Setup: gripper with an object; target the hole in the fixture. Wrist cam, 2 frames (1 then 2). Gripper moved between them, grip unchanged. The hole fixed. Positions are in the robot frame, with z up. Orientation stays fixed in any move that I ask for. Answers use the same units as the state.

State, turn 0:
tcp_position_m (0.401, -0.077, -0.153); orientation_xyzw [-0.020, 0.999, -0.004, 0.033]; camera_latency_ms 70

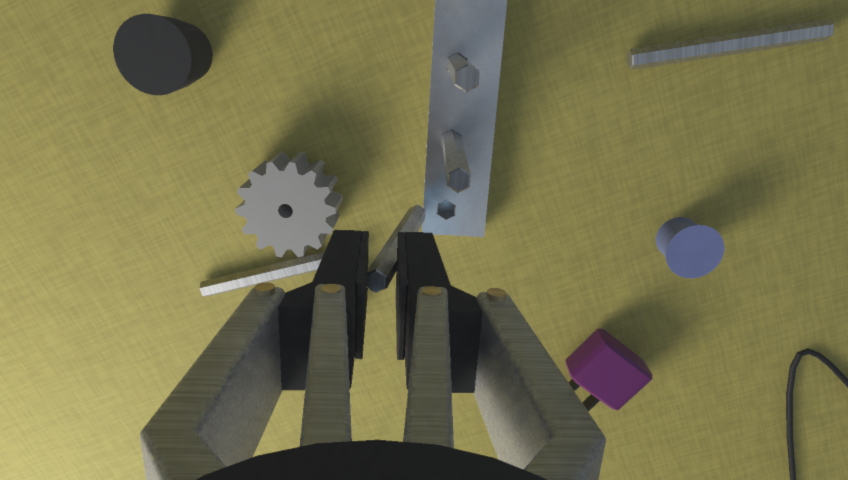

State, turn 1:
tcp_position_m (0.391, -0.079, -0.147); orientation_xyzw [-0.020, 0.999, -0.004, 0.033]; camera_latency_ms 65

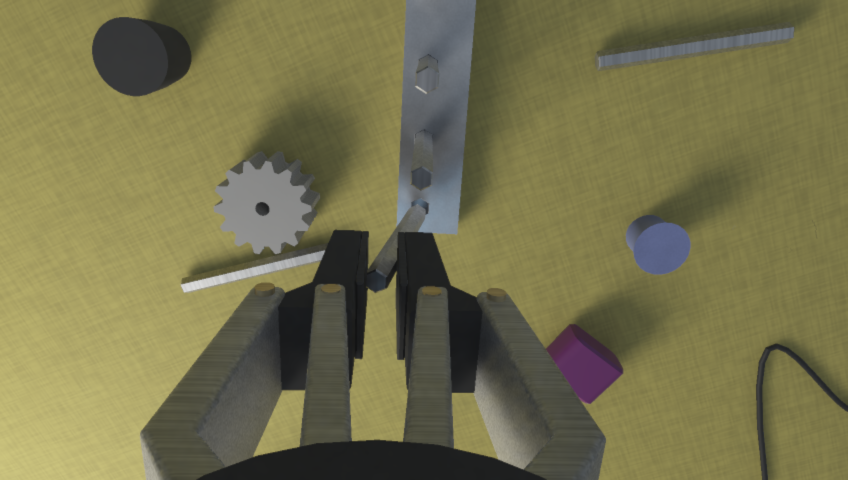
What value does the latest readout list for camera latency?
65 ms

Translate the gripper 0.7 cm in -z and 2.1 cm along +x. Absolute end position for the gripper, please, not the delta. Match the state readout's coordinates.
(0.412, -0.079, -0.154)
